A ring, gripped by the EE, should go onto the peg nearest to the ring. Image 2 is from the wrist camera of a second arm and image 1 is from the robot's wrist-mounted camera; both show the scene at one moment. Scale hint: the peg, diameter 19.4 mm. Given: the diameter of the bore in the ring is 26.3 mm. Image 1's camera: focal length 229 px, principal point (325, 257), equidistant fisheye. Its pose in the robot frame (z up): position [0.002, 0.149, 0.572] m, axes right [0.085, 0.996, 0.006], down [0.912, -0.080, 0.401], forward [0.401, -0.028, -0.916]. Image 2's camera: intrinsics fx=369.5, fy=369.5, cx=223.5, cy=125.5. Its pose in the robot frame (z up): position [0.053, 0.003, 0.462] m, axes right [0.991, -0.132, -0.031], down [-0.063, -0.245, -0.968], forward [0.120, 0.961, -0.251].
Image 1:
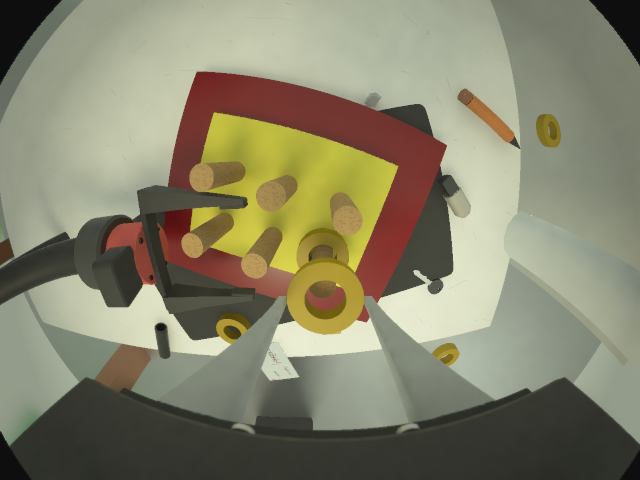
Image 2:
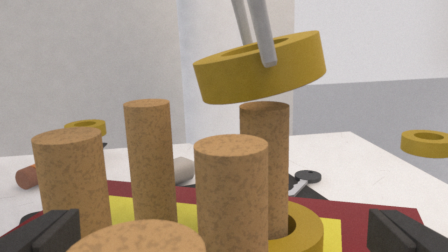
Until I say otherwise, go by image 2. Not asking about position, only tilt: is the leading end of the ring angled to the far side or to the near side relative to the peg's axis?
Far side

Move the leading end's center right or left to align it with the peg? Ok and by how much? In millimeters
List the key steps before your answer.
Leading end at (263, 84), peg at (264, 105)
Gap along the axis ≈ 7.8 mm
Pushed straight on, it lands at (263, 104)
Its miss has a component of 1.1 px left
Scale that way ≈ 2.58 px/mm
Offset = 1.1 / 2.58 = 0.4 mm
Answer: 0.4 mm right

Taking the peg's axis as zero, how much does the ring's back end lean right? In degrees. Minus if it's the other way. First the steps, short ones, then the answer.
Leading end at (263, 84)
10 mm back along its center line: (257, 59)
If it were straight, that would be at (262, 58)
The difference has a component of 5.8 px left
At about 2.64 px/mm, that's 5.8 / 2.64 = 2.2 mm
Its back end leans asin(2.2 / 10) = 13° that way, so its leading end points right
Answer: -13
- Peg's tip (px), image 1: (322, 286)
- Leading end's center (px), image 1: (325, 292)
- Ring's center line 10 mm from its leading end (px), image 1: (325, 297)
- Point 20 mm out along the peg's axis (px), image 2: (264, 53)
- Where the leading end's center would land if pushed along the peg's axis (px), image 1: (325, 286)
